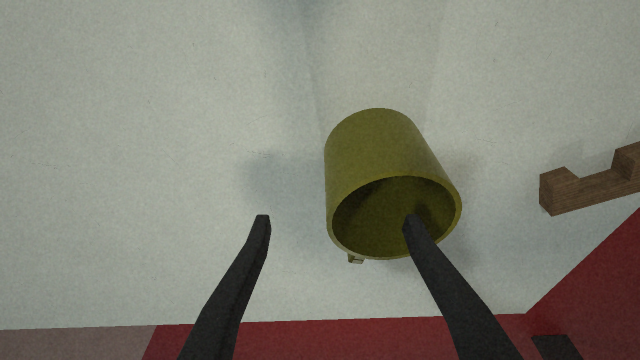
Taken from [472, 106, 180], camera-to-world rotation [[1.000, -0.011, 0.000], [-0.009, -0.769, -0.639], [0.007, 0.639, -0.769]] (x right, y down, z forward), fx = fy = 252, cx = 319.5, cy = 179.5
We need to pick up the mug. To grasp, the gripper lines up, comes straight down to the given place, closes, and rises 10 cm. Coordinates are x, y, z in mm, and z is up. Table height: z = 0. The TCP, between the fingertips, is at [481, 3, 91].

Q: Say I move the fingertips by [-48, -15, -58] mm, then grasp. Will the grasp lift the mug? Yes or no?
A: No

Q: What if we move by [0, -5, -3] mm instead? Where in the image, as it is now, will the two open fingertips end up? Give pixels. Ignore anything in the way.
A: [272, 224] and [400, 223]

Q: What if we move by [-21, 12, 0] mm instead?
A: [226, 208] and [367, 208]

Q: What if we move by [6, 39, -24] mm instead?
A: [279, 135] and [419, 135]

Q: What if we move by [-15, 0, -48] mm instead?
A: [258, 169] and [363, 169]
